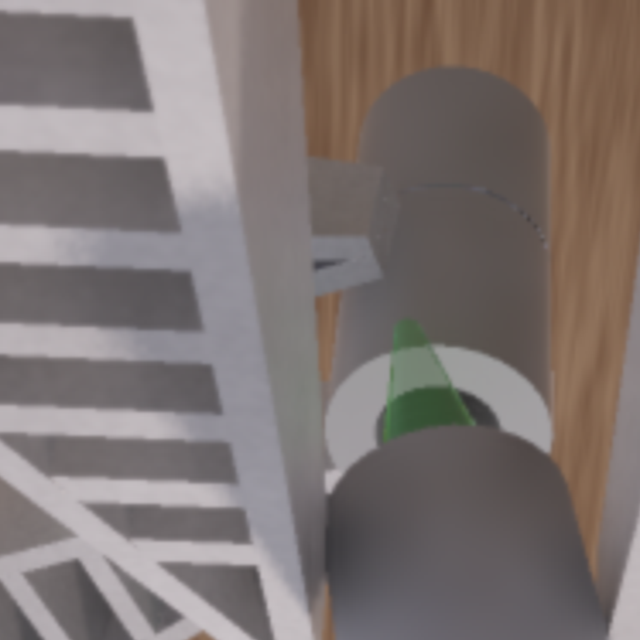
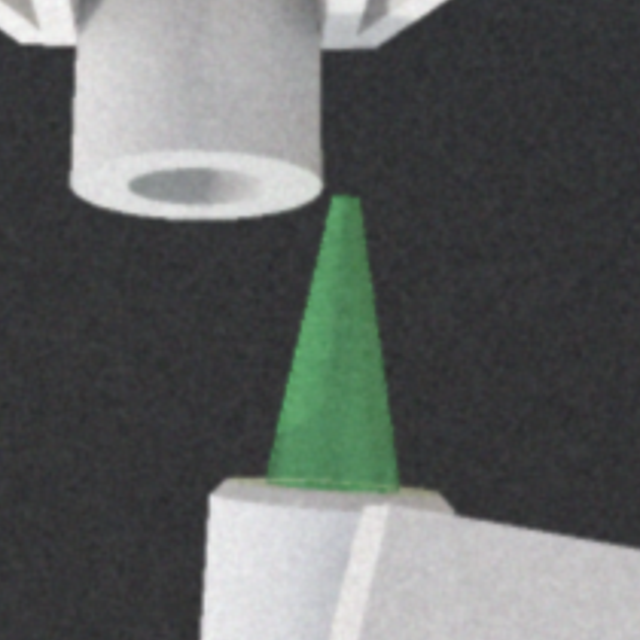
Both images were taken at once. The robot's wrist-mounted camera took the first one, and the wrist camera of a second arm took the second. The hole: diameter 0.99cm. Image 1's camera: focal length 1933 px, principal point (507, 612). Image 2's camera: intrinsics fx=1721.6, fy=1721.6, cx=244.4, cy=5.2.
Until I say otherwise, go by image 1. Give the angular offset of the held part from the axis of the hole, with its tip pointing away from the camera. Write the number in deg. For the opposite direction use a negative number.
1
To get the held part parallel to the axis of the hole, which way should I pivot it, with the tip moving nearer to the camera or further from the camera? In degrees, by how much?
nearer, 1 degree
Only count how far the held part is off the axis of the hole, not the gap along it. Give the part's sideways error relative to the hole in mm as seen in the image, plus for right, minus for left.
-3 mm
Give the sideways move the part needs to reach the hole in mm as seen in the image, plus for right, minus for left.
+3 mm
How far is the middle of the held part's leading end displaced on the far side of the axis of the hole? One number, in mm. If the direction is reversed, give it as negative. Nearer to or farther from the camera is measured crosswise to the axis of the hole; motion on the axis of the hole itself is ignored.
-10
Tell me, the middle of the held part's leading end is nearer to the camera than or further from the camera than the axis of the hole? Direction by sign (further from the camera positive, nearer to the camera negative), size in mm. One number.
-10
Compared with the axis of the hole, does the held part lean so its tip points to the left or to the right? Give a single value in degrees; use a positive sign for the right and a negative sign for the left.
-10
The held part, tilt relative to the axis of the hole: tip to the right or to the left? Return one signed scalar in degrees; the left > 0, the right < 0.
10
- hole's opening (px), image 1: (438, 435)
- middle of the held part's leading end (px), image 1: (407, 328)
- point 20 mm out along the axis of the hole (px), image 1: (427, 621)
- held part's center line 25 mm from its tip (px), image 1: (455, 564)
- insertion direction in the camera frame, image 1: [0.01, -0.72, 0.69]
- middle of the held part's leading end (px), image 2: (346, 198)
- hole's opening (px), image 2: (196, 187)
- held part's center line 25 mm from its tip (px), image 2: (328, 563)
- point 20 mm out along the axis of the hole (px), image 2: (192, 479)
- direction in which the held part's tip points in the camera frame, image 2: [0.06, -0.98, 0.21]
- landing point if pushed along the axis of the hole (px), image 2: (346, 194)
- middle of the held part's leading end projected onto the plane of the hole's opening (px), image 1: (407, 326)
